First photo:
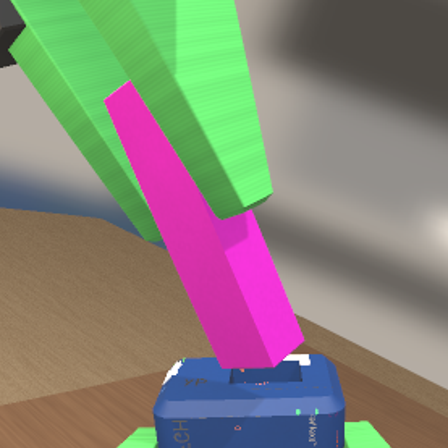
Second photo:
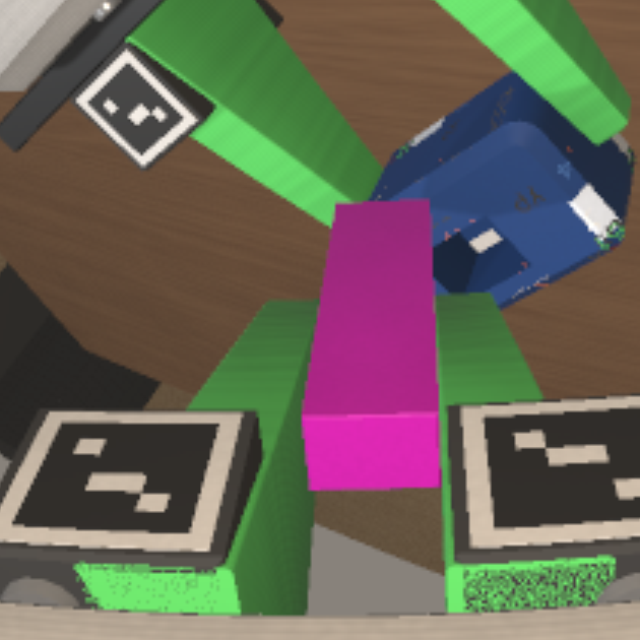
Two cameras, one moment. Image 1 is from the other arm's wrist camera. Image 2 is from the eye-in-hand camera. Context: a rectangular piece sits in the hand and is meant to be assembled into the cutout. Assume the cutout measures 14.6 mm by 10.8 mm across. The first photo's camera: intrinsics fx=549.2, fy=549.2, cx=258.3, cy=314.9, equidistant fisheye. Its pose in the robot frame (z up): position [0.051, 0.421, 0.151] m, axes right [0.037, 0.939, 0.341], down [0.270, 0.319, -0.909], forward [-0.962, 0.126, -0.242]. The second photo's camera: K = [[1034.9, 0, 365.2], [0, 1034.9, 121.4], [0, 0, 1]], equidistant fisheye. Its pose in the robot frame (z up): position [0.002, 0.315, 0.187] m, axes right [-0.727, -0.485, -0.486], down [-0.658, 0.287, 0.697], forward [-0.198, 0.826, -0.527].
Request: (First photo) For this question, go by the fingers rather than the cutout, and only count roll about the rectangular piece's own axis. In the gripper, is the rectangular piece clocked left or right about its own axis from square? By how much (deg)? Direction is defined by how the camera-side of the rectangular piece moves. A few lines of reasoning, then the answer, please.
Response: Across its tip, its midline runs from (247, 369) to (278, 343)
Square in the fingers, that would run from (247, 369) to (278, 343)
So it's rolled about 0°
So: 0°

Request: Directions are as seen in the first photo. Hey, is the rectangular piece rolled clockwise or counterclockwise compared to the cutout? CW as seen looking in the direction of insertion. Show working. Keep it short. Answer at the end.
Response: Across its tip, its midline runs from (247, 369) to (278, 343)
Matched to the cutout, that would run from (262, 365) to (263, 346)
So it's rolled about 39° clockwise
So: clockwise

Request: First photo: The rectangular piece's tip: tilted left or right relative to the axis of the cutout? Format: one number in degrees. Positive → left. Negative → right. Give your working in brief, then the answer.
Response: Tip at (263, 355)
30 mm back along its center line: (193, 194)
If it were straight, that would be at (255, 181)
The difference has a component of 62.3 px left
At about 6.2 px/mm, that's 62.3 / 6.2 = 10.0 mm
Its back end leans asin(10.0 / 30) = 19° that way, so its tip points right
So: -19

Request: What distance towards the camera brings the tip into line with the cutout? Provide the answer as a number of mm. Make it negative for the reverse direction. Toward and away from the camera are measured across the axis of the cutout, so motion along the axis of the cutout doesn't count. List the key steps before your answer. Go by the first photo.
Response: The first photo: tip at (263, 355), cutout at (265, 371)
The second photo: tip at (384, 230), cutout at (473, 261)
Let g be the gap along the axis, d the offset away from the first photo's camera, and s the offset to the right in the first photo
s ≈ -0.4 mm
In the first photo it looks 2.8 mm out along the axis: 0.91 g + 0.41 d = 2.8
In the second photo it looks -13.0 mm across the axis (right is positive): 0.85 d - 0.53 s = -13.0
Solving: g = 10.1 mm, d = -15.5 mm
So: -15.5
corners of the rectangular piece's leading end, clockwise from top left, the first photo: (222, 369), (253, 344), (305, 341), (274, 368)
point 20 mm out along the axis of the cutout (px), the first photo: (261, 277)
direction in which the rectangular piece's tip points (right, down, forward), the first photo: [0.38, 0.89, 0.27]
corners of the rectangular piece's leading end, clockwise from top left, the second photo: (336, 202), (429, 198), (432, 257), (340, 261)
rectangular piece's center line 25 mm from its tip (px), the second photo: (379, 320)
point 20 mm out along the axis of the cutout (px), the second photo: (441, 351)
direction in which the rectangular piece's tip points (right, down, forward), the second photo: [0.04, -0.32, 0.95]
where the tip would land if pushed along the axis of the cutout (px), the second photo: (403, 190)
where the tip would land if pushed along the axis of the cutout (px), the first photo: (265, 406)

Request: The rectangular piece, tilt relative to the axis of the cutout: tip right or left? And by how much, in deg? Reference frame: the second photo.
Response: 11° left
